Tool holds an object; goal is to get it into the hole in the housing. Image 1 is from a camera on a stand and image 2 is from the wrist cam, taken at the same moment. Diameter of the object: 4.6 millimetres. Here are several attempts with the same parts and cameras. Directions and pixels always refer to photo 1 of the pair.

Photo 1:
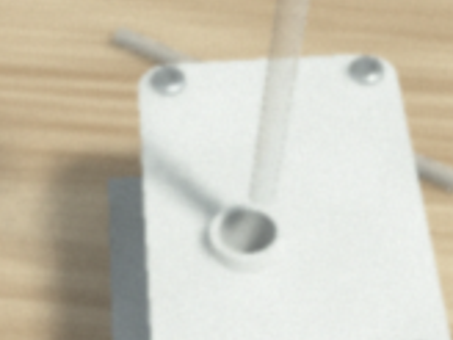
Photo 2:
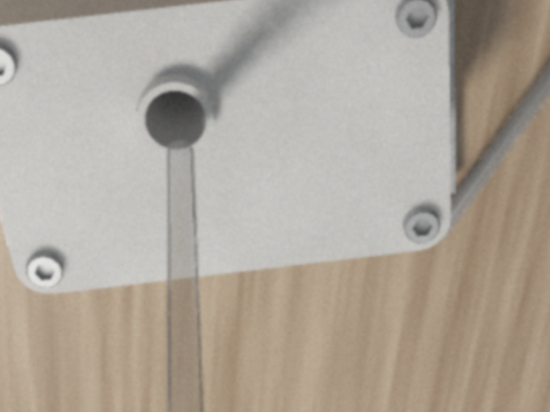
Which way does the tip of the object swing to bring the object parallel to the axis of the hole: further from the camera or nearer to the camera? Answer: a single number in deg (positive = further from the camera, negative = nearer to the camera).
0
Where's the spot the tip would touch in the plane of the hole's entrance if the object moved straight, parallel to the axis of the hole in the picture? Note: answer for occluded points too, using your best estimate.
[261, 228]

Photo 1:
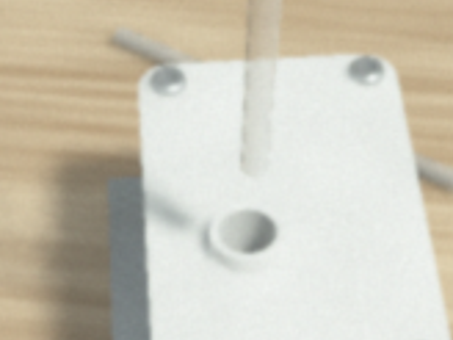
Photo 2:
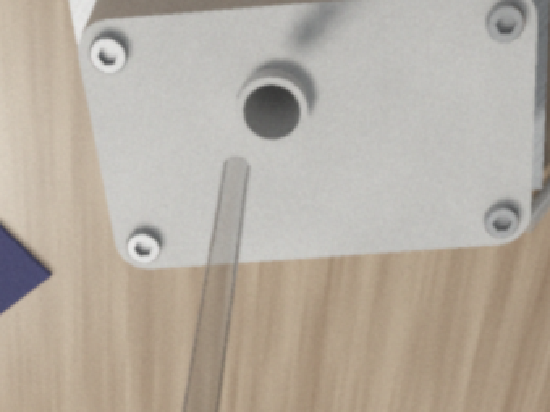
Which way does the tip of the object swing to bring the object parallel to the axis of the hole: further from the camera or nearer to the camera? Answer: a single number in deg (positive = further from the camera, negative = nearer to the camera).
-1
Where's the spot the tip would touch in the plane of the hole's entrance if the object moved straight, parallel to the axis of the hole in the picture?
[253, 254]
